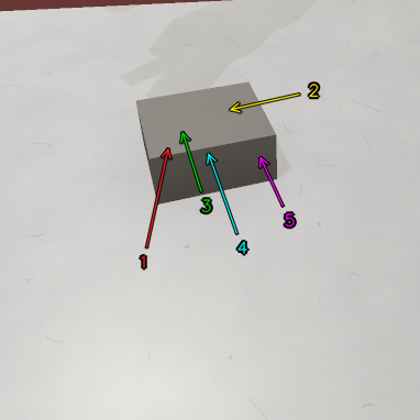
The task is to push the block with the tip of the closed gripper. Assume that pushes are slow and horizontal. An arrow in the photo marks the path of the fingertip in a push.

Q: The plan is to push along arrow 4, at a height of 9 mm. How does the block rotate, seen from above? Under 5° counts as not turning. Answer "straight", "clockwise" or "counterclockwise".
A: straight
